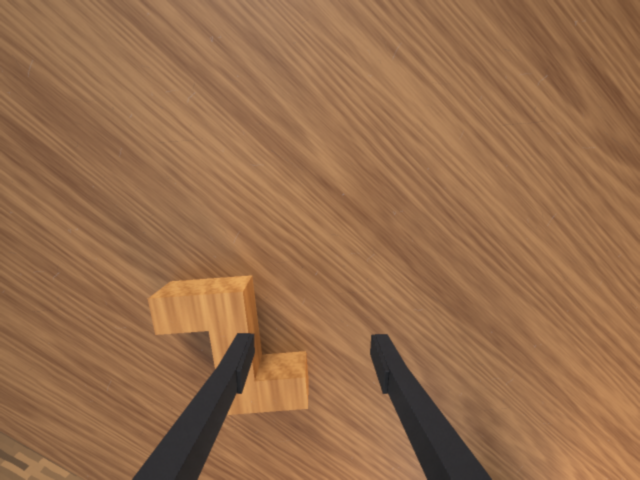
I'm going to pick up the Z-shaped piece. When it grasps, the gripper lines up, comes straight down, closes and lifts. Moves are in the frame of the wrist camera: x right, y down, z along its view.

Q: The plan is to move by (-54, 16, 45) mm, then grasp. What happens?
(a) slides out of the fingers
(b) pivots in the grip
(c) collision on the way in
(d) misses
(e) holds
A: e

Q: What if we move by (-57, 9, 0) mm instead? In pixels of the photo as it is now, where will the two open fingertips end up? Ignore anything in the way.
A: (154, 359) and (271, 360)

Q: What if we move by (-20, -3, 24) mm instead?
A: (232, 325) and (333, 326)

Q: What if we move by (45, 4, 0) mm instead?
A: (333, 350) and (448, 351)

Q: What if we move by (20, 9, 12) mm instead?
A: (292, 351) and (400, 352)

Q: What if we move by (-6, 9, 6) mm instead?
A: (247, 353) and (358, 354)

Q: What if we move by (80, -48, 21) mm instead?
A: (387, 256) and (488, 258)

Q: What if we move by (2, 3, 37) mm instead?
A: (269, 328) and (364, 329)
